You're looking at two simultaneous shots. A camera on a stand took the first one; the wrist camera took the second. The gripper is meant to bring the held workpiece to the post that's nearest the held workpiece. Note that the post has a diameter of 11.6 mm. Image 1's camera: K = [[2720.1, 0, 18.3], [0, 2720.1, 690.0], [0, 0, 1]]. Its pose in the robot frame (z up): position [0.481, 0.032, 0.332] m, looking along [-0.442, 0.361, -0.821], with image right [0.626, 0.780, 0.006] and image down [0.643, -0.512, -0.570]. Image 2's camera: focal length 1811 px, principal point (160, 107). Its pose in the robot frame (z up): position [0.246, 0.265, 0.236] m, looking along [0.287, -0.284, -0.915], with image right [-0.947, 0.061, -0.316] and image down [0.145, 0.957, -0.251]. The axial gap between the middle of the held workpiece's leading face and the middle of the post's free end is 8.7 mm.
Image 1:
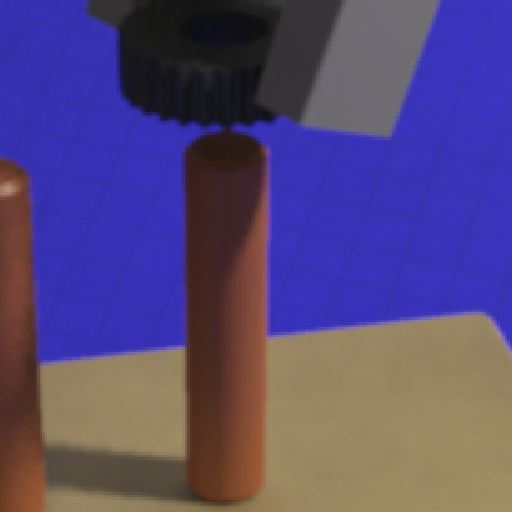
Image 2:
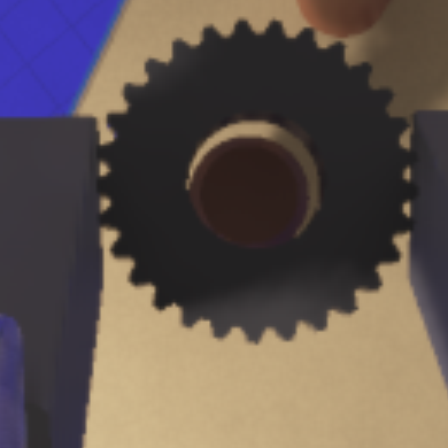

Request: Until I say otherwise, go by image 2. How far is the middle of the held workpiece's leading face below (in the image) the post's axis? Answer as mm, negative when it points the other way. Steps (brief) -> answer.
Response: Leading end at (253, 186), post at (249, 194)
Gap along the axis ≈ 8.7 mm
Pushed straight on, it lands at (250, 193)
Its miss has a component of 0.7 px up in the image
Scale that way ≈ 10.43 px/mm
Offset = 0.7 / 10.43 = 0.1 mm
So: -0.1
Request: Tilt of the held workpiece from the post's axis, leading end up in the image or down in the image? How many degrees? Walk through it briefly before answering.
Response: Leading end at (253, 186)
10 mm back along its center line: (257, 177)
If it were straight, that would be at (257, 177)
The difference has a component of 0.0 px up in the image
At about 11.67 px/mm, that's 0.0 / 11.67 = 0.0 mm
Its rear end leans asin(0.0 / 10) = 0° that way
So: 0°
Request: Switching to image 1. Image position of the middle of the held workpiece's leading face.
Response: (224, 84)
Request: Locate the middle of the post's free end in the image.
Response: (225, 145)
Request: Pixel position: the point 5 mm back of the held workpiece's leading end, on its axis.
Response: (224, 48)
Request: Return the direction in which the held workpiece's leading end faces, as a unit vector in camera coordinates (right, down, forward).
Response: [0.05, 0.81, 0.59]
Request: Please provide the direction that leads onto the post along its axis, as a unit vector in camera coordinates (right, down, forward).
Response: [0.05, 0.80, 0.59]
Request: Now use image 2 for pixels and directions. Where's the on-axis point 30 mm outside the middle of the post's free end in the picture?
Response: (260, 165)
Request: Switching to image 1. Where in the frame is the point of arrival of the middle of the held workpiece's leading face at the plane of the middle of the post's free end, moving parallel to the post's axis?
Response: (224, 144)
